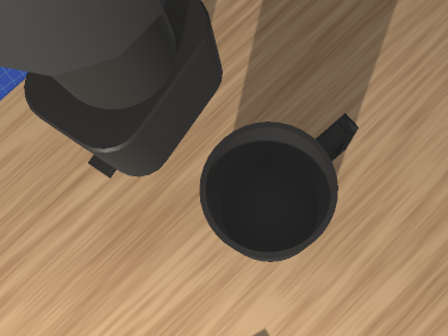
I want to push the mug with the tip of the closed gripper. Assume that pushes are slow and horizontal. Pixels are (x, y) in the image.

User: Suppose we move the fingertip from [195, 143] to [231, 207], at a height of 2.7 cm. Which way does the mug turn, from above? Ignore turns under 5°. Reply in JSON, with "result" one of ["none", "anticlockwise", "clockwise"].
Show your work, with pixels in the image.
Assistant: In the image, it goes mostly down.
The center of mass is at [276, 195].
The push's line passes left of the center of mass.
Pushing down, left of the center of mass, turns it counterclockwise.
Answer: {"result": "anticlockwise"}
